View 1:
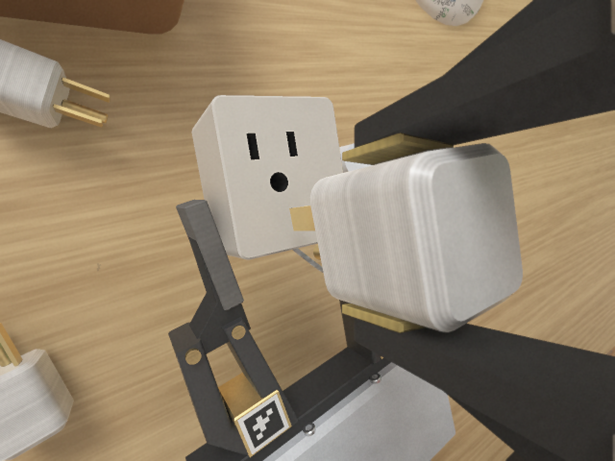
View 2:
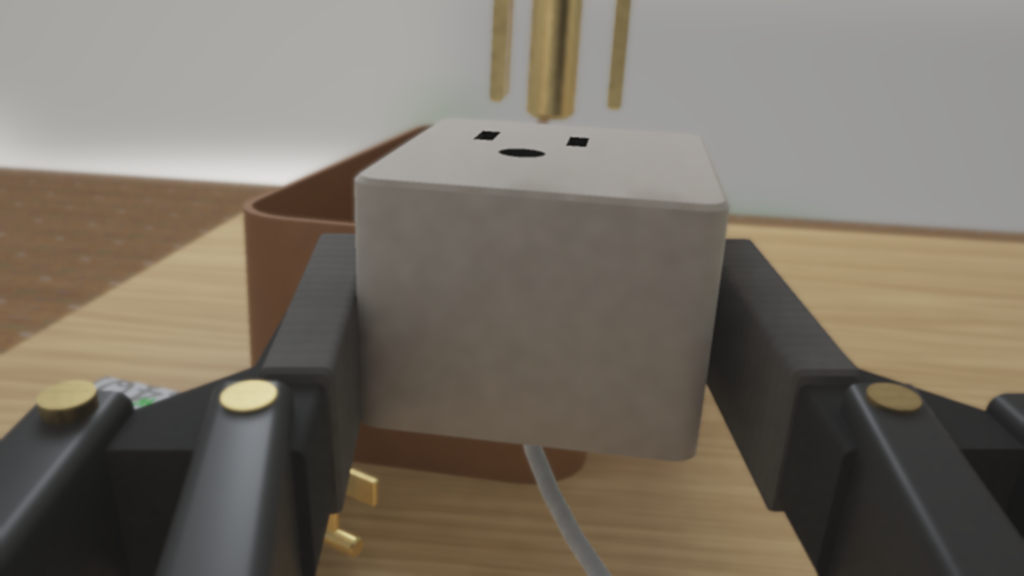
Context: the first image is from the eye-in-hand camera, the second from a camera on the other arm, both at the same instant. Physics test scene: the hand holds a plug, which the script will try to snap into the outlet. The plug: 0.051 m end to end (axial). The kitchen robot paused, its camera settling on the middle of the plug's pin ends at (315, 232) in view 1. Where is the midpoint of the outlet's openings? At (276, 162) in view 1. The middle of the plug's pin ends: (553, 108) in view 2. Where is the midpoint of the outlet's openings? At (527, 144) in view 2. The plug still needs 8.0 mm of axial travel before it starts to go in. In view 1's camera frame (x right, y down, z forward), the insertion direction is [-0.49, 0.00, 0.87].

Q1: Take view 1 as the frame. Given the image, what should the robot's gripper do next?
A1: Twist the plug 2 degrees clockwise, as seen from its tail end. Shift the plug 22 mm up in the image and 4 mm toward the camera. Then slide it straight in.
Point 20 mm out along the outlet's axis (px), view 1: (309, 148)
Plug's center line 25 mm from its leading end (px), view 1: (373, 232)
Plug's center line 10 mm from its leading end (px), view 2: (560, 9)
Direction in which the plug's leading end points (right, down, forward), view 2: [-0.05, 0.94, 0.34]
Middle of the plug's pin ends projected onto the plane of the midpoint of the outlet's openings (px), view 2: (548, 183)
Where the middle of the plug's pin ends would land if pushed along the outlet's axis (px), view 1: (302, 231)

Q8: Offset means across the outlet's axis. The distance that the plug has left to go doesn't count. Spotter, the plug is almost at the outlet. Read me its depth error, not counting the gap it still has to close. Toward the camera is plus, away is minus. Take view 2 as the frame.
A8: +22 mm

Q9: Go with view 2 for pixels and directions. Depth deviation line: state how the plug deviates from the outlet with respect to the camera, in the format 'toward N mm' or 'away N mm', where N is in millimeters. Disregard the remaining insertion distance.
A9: toward 22 mm
